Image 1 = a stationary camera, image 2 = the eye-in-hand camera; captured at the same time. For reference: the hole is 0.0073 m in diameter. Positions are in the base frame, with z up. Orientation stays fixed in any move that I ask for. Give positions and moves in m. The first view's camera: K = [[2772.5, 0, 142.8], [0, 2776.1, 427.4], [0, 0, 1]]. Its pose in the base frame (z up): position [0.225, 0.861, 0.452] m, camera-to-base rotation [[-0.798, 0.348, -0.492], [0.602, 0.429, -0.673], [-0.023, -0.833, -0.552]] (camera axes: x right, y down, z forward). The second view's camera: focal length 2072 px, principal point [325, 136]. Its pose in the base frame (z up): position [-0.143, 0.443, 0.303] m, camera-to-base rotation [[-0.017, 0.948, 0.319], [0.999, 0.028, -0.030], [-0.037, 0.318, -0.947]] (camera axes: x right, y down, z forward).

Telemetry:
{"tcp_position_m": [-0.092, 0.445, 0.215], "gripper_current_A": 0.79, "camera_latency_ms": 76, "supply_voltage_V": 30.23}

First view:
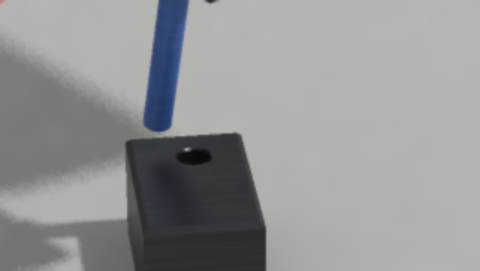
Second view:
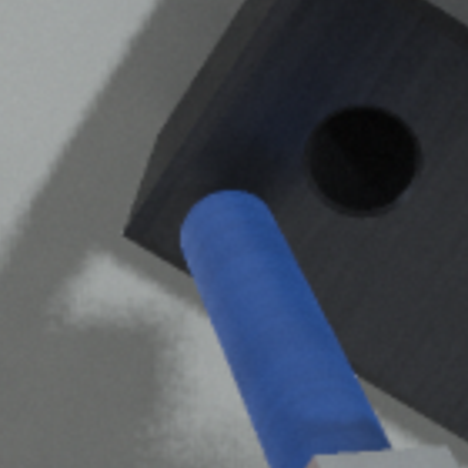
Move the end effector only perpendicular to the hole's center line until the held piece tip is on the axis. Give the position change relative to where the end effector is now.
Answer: [-0.003, 0.009, 0.000]
